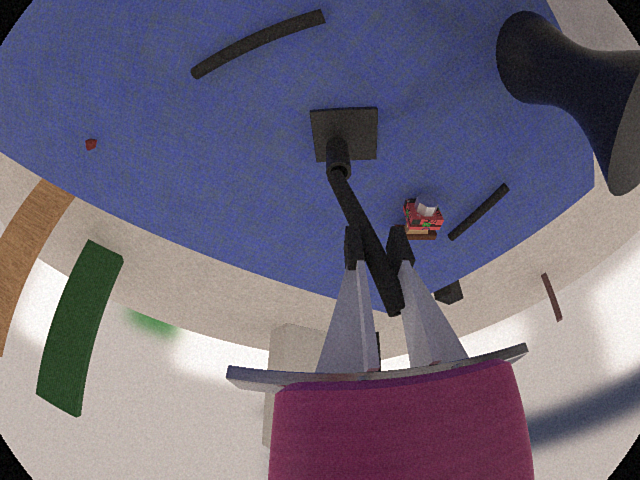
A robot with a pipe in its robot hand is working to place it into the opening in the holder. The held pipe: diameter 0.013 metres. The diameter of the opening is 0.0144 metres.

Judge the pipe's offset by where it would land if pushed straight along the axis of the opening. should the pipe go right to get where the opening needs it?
yes

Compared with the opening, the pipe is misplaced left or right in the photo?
Left

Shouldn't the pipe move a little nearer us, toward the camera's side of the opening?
Yes

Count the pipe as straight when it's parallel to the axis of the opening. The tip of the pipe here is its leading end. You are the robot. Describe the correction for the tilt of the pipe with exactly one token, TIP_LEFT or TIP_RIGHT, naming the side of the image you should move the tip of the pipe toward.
TIP_RIGHT

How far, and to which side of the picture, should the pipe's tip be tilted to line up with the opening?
16° to the right

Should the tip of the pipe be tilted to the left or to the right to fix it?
The tip should be tilted to the right.
